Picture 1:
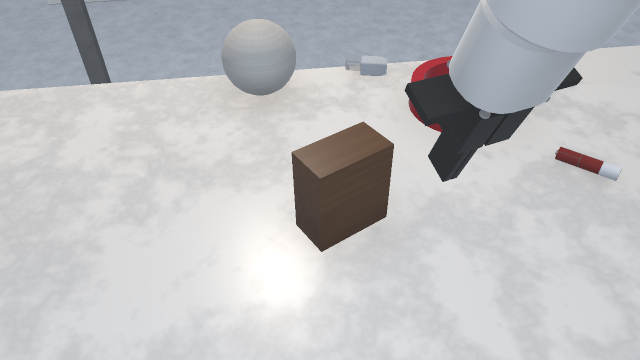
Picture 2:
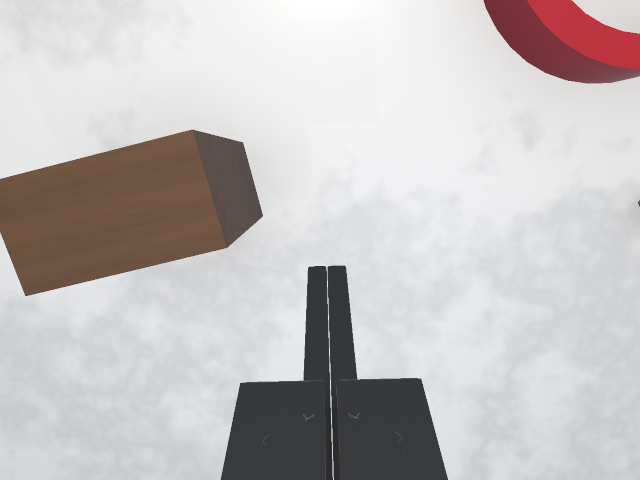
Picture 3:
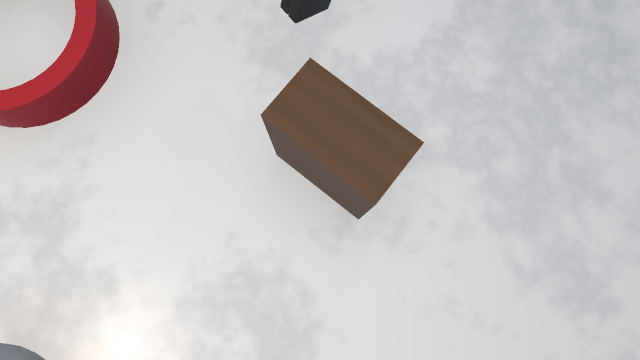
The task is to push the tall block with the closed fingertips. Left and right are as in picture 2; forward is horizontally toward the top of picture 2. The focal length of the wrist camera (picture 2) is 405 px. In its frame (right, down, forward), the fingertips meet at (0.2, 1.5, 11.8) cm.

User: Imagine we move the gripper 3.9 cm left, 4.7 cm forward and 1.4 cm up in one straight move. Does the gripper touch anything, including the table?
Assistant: Yes.

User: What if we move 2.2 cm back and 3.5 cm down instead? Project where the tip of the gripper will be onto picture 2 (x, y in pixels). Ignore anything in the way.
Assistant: (326, 318)

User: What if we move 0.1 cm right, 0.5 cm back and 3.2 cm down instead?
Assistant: (329, 279)

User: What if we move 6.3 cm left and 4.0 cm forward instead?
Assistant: (96, 152)
